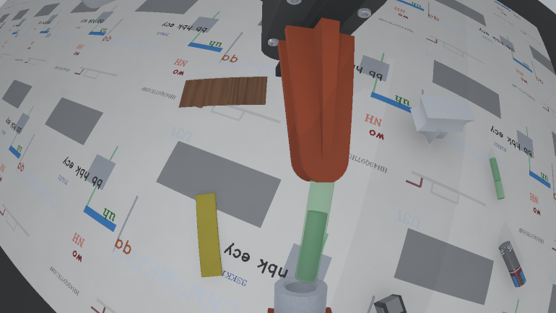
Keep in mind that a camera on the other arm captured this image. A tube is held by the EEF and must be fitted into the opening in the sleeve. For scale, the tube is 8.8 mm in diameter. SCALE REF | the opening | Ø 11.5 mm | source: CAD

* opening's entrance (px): [301, 285]
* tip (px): [305, 279]
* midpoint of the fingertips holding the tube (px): [319, 181]
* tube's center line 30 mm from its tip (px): [319, 202]
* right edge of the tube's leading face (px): [315, 280]
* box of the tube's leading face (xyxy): [295, 275, 315, 283]
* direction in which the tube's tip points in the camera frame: [-0.15, 0.99, 0.03]
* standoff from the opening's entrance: 1.2 mm
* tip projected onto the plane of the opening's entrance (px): [305, 282]
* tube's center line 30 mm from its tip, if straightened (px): [308, 201]
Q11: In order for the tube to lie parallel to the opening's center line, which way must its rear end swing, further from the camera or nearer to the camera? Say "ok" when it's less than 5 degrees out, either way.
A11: ok
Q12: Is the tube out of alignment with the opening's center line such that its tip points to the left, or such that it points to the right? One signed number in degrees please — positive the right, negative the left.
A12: -7
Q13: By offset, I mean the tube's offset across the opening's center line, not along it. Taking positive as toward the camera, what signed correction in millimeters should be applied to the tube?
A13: +3.4 mm
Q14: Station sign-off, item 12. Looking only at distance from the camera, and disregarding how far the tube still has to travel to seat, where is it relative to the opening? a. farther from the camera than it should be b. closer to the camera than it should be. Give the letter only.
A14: a
